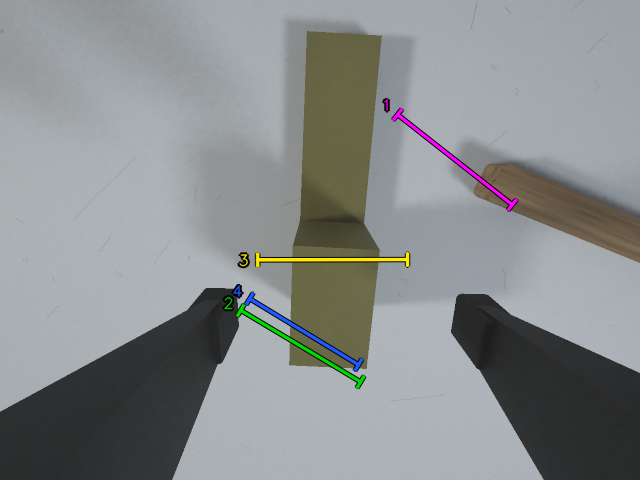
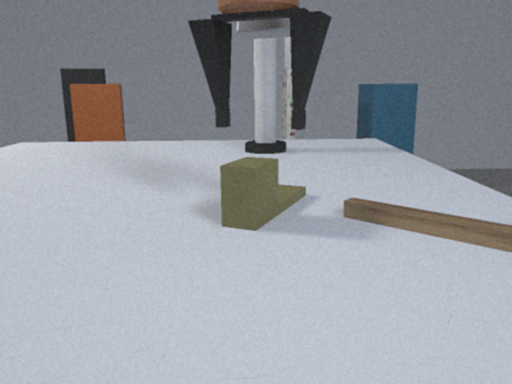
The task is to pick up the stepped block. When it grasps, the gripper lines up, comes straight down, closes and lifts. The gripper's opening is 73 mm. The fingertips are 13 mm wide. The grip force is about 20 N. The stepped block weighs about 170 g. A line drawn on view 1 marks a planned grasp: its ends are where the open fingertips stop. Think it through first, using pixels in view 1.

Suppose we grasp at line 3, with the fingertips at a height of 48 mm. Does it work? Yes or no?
Open fingertips: [257, 259] and [407, 259]
Way in: clear.
The fingers overlap it by 15 mm from their tips.
Width at the pads: 37 mm
Once gripped, the pads press on it head-on.
Weight: about 170 g
Center of mass: [331, 248], 2 mm horizontally from the middle of where it's gripped
The pads can hold that.
Answer: Yes
